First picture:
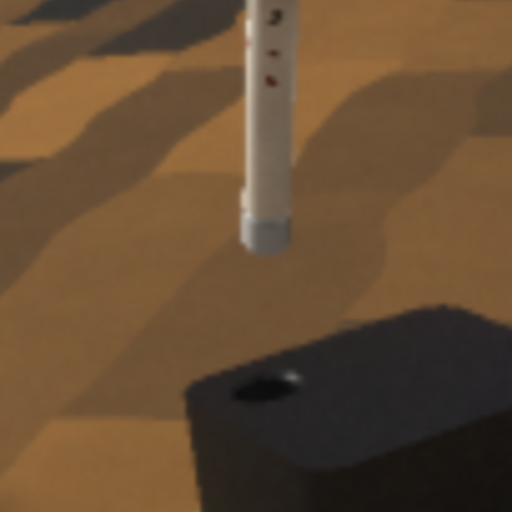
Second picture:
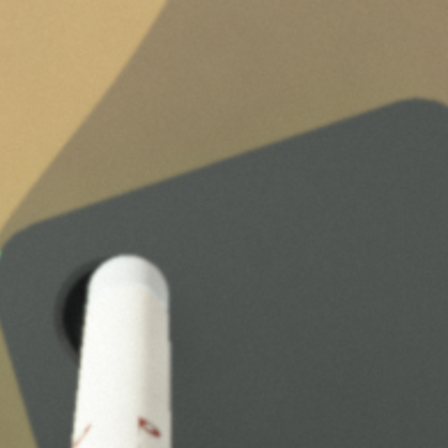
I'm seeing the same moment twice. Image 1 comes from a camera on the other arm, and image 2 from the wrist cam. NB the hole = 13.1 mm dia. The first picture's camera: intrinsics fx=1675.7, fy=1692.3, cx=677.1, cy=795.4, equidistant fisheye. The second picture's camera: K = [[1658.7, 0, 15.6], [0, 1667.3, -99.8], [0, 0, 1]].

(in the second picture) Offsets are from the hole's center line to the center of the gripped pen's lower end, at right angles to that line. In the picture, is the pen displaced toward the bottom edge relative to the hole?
No

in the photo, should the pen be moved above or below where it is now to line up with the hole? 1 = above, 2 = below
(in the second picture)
2

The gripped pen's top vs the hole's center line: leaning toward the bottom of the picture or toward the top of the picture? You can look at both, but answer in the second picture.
down

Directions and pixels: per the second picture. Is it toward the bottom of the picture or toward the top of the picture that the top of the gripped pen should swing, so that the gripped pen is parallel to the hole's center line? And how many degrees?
up, 26°

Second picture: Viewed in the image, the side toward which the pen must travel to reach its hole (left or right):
Left
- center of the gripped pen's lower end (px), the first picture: (267, 244)
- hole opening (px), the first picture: (266, 386)
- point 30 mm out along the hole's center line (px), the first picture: (249, 241)
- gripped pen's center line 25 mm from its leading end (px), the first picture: (269, 142)
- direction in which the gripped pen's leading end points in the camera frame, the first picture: [-0.19, 0.49, 0.85]
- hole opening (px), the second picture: (111, 316)
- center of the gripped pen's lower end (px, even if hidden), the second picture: (129, 290)
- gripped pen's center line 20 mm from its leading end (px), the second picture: (125, 363)
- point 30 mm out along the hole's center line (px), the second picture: (98, 298)
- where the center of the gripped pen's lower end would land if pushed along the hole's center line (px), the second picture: (137, 309)
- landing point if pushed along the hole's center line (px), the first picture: (282, 381)

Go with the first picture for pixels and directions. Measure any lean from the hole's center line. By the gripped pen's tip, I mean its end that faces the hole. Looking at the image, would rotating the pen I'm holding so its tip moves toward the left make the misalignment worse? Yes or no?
Yes

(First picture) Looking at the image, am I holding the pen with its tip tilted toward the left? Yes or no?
Yes
